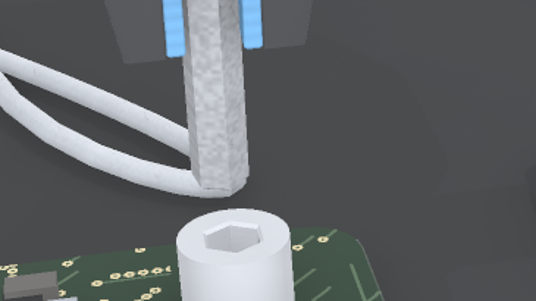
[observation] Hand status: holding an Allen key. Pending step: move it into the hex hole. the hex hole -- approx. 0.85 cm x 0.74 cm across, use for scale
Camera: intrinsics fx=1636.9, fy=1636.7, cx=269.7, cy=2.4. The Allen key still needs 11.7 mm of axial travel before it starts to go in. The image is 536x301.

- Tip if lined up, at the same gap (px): [226, 163]
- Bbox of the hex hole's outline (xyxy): [206, 222, 259, 250]
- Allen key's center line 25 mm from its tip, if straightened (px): [205, 10]
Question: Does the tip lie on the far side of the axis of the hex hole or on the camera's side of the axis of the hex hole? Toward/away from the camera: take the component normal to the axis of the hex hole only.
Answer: Camera's side
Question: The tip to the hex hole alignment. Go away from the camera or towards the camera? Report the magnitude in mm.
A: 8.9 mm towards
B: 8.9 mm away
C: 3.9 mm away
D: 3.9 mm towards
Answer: C
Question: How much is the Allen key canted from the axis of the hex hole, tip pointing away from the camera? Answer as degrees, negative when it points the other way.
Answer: 7
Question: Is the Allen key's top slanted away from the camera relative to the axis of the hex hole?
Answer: No
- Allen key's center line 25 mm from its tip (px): [209, 19]
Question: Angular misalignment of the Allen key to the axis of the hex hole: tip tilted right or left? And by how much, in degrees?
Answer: Left, 1°
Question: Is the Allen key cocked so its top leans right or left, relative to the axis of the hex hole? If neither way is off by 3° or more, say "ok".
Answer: ok
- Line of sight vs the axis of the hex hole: 61°
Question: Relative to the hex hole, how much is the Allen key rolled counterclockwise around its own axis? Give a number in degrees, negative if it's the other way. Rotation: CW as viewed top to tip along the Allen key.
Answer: 13
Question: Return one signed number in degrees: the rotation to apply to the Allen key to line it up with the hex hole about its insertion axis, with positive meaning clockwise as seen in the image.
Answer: 13
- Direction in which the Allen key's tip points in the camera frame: [0.04, 0.88, 0.47]
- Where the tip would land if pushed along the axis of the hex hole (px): [226, 250]
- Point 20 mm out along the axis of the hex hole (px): [222, 110]
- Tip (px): [220, 177]
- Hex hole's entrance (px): [233, 236]
